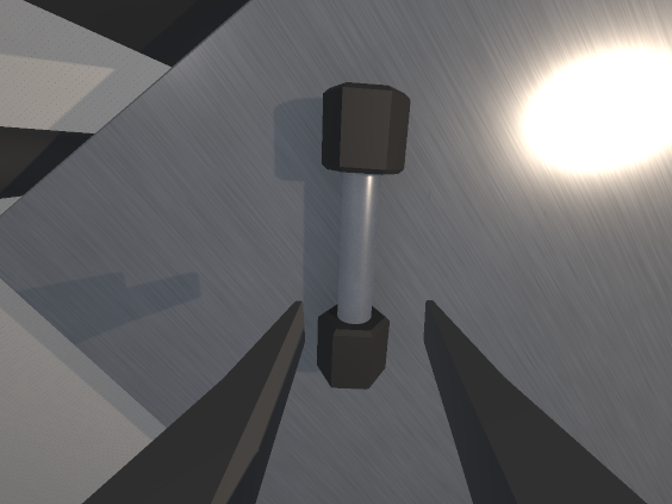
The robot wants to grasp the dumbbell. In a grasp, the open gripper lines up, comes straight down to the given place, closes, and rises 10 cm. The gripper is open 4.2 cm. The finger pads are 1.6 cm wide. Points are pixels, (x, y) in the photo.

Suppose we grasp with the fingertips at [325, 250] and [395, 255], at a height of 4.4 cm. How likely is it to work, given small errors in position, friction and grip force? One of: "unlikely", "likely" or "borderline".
unlikely
